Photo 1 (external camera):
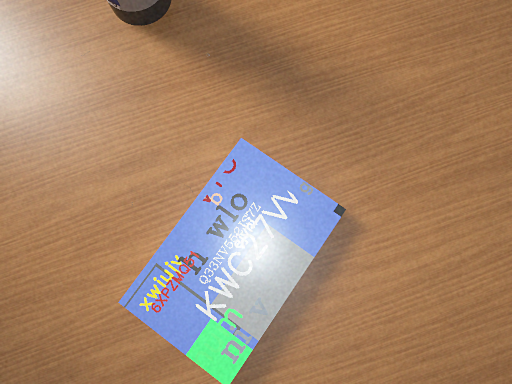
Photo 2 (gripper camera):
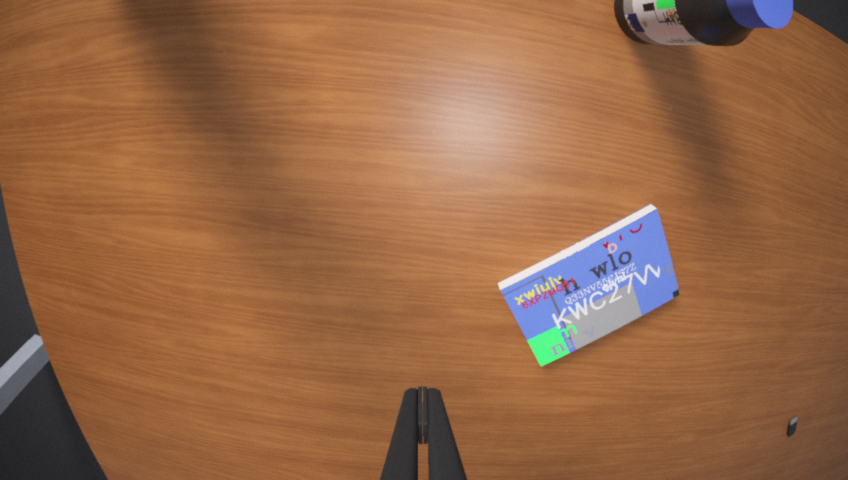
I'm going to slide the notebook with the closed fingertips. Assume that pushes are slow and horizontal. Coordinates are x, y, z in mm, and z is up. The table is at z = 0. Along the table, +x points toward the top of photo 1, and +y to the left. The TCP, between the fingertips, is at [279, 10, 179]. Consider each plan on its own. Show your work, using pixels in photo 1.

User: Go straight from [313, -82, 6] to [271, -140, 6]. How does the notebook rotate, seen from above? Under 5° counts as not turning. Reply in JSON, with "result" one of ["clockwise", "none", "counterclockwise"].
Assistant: Center of mass: [235, 254]
Path: [150, 208] to [236, 271]
Looking along the push, its line passes 8 mm right of the center of mass.
Pushing on the right turns it counterclockwise.
Answer: {"result": "counterclockwise"}

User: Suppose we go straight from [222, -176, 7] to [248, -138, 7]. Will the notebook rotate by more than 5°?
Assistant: Center of mass: [235, 254]
Path: [294, 354] to [233, 309]
Looking along the push, its line passes 28 mm left of the center of mass.
Pushing on the left turns it clockwise.
Answer: Yes.

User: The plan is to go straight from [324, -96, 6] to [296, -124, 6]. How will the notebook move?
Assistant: Center of mass: [235, 254]
Path: [171, 191] to [213, 233]
Looking along the push, its line passes 1 mm right of the center of mass.
That leaves almost no lever to turn it.
Answer: It slides along with almost no turn.

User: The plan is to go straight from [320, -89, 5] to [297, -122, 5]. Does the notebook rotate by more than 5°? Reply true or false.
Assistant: Center of mass: [235, 254]
Path: [161, 197] to [210, 232]
Looking along the push, its line passes 3 mm left of the center of mass.
That leaves almost no lever to turn it.
Answer: false

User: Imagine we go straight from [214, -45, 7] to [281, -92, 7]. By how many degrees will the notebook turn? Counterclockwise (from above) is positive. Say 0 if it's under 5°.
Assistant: Center of mass: [235, 254]
Path: [81, 366] to [163, 257]
Looking along the push, its line passes 37 mm left of the center of mass.
Pushing on the left turns it clockwise.
Answer: -17

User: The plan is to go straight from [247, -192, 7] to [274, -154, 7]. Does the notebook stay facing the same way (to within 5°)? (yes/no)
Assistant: Center of mass: [235, 254]
Path: [318, 312] to [258, 268]
Looking along the push, its line passes 2 mm right of the center of mass.
That leaves almost no lever to turn it.
Answer: yes

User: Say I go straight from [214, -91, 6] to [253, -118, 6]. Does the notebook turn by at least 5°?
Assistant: Center of mass: [235, 254]
Path: [156, 366] to [202, 300]
The line of the push goes through the center of mass.
That leaves almost no lever to turn it.
Answer: No.
